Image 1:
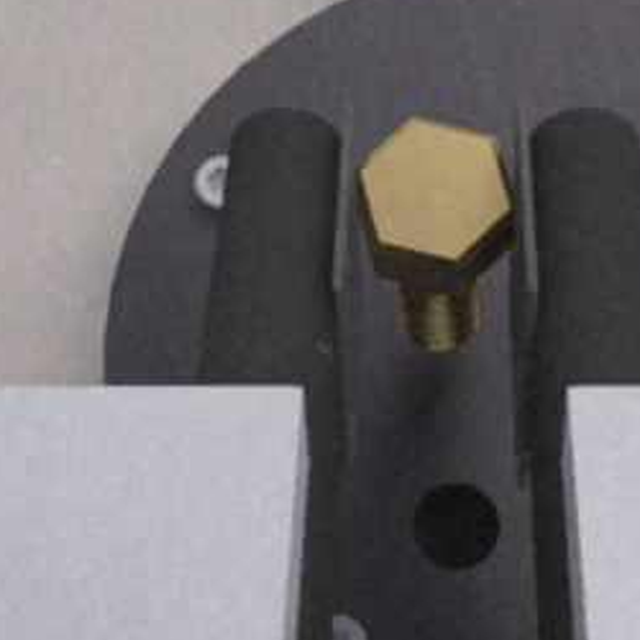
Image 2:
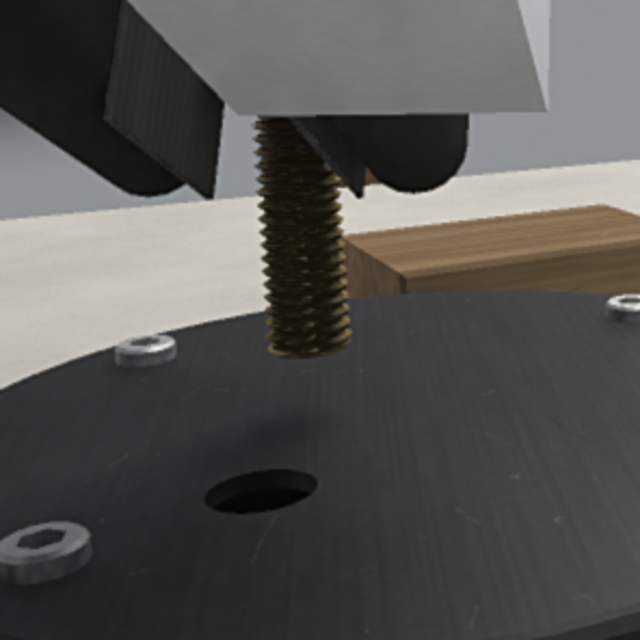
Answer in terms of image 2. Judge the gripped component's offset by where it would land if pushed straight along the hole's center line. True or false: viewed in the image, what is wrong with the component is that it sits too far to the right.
True
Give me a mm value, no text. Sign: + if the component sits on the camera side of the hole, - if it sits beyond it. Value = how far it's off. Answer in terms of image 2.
-19.7
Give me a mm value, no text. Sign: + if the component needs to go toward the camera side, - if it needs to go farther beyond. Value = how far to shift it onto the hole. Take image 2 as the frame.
19.7
